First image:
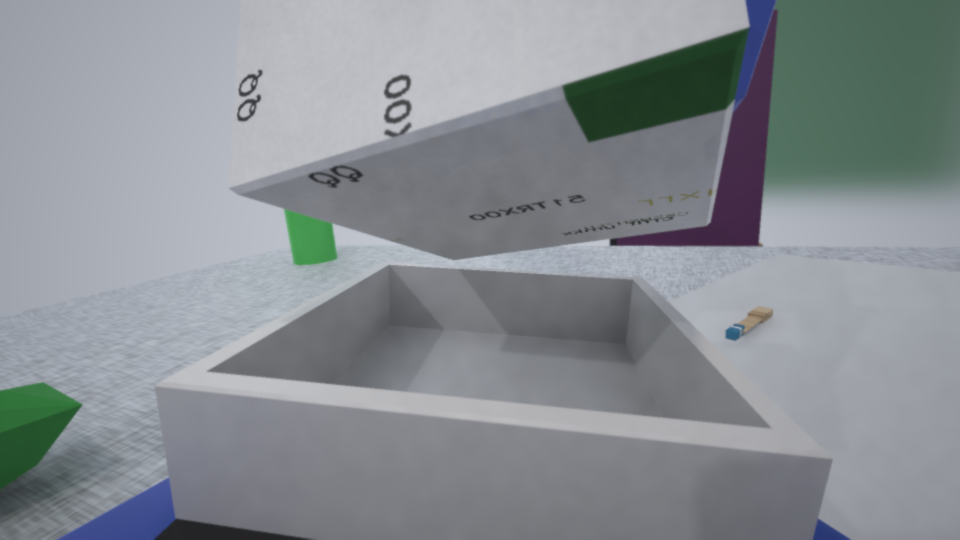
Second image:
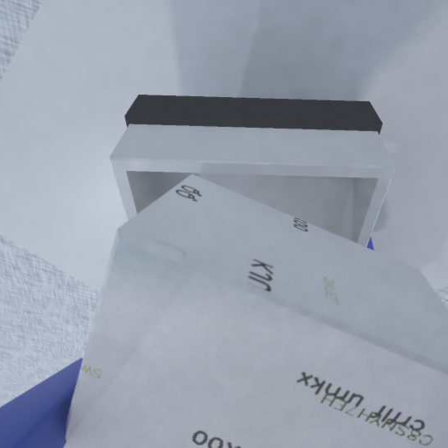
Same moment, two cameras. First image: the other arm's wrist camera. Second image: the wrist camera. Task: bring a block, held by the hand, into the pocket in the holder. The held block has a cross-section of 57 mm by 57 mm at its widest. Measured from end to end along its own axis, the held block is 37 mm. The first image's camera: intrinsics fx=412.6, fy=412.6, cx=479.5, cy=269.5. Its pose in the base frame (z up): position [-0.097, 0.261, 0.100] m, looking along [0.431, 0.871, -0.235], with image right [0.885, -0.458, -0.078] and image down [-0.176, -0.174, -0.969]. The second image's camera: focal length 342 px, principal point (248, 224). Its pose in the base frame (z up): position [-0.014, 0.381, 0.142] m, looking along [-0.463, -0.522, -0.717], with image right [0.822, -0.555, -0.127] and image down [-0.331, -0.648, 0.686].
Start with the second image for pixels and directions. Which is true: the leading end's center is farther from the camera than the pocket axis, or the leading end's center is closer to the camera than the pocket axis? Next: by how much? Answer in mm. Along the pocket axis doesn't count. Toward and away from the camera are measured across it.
2.3 mm farther

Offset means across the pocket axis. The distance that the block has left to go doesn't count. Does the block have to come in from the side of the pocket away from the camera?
Yes

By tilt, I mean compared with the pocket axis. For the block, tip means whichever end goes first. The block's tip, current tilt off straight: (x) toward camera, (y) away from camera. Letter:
y

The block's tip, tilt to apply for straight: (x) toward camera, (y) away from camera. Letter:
x

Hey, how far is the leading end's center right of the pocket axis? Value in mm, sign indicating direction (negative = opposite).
+3.1

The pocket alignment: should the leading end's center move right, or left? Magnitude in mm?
3.1 mm left

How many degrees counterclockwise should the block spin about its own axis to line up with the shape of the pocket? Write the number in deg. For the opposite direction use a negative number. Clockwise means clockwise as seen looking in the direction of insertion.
+19

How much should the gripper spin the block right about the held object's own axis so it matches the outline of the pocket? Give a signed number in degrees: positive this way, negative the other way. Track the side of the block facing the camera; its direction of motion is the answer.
-19

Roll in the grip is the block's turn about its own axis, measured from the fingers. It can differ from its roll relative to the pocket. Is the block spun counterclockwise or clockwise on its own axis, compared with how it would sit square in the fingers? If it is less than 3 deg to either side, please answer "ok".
clockwise

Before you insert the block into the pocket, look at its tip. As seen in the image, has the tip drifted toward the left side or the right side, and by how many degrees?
The right side, 6 degrees
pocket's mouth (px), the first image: (493, 309)
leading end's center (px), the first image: (516, 213)
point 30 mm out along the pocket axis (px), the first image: (501, 129)
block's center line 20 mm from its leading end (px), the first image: (510, 98)
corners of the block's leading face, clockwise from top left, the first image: (237, 194), (736, 48), (706, 225), (453, 260)
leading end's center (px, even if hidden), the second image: (260, 313)
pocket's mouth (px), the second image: (249, 259)
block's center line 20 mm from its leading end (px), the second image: (250, 370)
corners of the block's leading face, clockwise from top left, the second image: (195, 177), (413, 269), (311, 421), (136, 349)
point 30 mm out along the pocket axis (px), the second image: (246, 356)
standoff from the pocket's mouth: 17.1 mm
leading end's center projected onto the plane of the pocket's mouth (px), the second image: (259, 264)
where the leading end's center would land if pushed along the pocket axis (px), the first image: (511, 315)

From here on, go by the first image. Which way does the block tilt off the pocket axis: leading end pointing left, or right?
right

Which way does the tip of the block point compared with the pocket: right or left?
Right
